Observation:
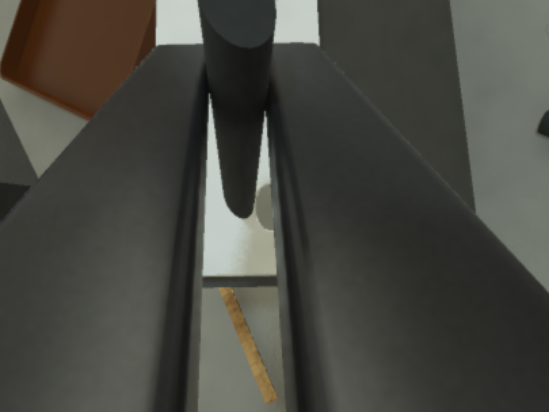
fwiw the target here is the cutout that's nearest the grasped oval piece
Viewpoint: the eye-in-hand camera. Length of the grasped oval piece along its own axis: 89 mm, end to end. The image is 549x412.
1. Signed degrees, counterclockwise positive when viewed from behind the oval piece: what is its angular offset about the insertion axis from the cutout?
+20.6
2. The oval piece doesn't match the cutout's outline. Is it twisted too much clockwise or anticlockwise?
anticlockwise
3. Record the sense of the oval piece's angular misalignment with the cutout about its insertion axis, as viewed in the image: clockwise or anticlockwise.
anticlockwise
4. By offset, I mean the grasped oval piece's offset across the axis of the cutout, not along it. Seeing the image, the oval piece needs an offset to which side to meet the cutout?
The right
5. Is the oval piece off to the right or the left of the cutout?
It's off to the left.
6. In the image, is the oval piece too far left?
Yes
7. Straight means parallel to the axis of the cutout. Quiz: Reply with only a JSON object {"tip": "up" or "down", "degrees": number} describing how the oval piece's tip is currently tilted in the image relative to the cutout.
{"tip": "down", "degrees": 2.8}
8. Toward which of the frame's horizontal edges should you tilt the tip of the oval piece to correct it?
Toward the top edge
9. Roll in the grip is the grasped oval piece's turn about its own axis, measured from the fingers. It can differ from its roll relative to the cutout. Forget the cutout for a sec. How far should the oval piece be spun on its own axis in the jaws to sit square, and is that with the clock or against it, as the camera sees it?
20.6 degrees with the clock
